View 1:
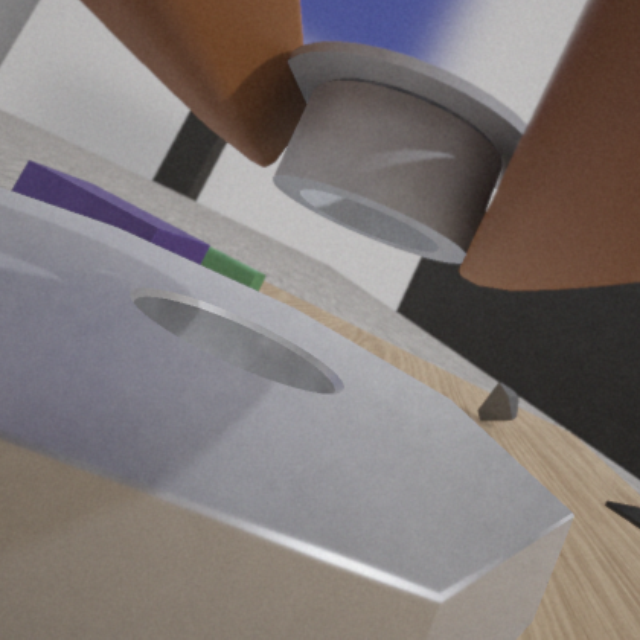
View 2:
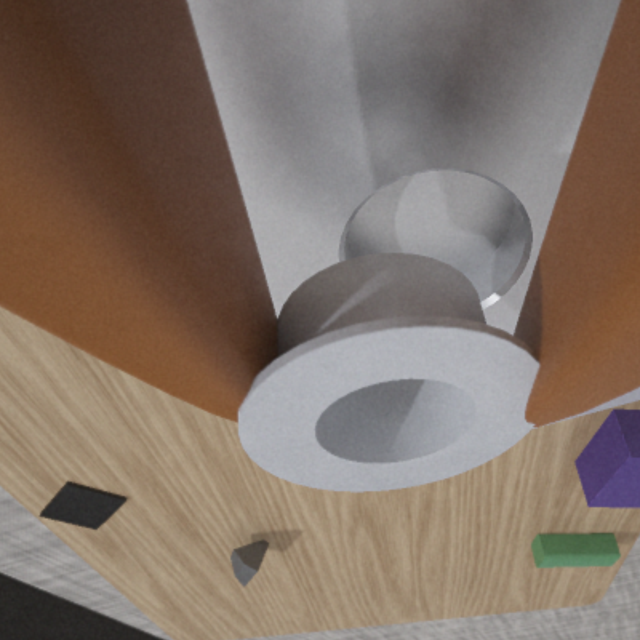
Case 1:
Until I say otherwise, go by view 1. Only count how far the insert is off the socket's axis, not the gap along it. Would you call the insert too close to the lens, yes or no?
Yes
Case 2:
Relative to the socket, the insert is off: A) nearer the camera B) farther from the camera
A
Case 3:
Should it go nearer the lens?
No
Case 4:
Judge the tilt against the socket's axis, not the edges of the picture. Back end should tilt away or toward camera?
toward
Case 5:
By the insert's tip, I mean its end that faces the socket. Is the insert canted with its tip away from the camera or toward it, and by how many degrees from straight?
Tip toward the camera, 5.8°
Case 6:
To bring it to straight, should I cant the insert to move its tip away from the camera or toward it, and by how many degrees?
Tip away from the camera, 5.8°
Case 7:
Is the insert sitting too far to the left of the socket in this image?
No
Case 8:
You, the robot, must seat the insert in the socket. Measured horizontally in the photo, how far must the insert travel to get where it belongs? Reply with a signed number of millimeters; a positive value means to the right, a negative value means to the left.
-12 mm
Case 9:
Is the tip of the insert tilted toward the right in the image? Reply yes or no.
yes
